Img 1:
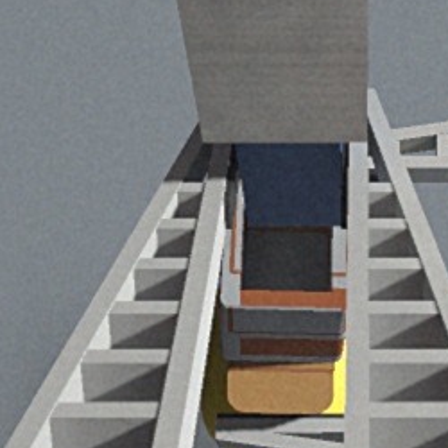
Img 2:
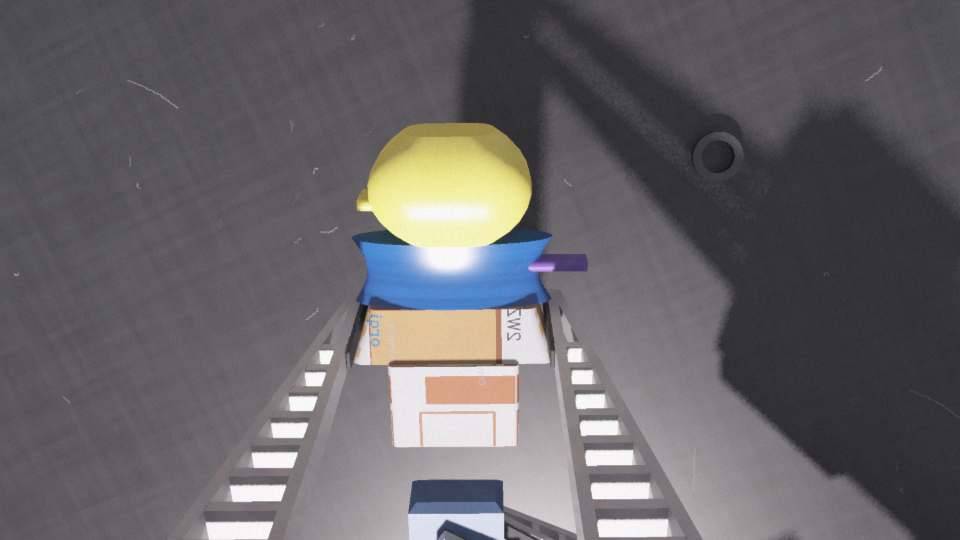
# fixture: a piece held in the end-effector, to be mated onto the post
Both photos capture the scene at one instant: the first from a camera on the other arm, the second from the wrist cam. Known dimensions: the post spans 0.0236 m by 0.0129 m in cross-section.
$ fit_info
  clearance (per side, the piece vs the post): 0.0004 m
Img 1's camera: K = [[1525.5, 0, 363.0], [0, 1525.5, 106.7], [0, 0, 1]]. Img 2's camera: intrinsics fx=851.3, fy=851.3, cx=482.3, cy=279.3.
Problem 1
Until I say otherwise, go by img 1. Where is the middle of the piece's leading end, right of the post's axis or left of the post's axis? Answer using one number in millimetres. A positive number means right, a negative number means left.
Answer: -2.3

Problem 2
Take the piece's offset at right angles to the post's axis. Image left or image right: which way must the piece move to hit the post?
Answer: Image right

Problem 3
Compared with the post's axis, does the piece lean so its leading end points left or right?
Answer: right

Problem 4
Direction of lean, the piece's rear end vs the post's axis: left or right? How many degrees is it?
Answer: left, 4°

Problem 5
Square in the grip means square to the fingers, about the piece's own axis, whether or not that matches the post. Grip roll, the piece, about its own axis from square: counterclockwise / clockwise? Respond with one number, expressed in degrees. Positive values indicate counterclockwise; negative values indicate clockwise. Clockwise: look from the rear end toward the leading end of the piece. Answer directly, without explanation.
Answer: 0

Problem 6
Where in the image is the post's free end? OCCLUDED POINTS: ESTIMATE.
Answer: (297, 156)

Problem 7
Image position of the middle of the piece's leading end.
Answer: (287, 215)

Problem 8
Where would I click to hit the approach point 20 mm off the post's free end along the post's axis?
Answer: (302, 219)

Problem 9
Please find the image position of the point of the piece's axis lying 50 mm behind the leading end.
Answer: (280, 339)

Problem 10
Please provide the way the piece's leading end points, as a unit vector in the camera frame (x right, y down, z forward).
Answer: [0.07, -0.50, -0.86]

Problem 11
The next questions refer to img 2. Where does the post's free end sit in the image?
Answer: (456, 490)

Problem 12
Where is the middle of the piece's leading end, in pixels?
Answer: (456, 426)

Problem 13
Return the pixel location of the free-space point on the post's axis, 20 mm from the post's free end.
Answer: (454, 424)

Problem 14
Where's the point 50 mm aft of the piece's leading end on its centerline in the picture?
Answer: (451, 232)

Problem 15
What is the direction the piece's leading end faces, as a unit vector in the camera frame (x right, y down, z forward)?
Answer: [0.01, 0.94, 0.35]

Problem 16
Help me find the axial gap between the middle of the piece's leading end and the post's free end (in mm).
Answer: 17.7 mm

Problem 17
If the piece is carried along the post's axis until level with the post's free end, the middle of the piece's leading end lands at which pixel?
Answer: (458, 484)

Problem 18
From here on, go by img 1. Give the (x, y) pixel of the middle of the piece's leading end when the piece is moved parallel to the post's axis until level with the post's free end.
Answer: (281, 159)
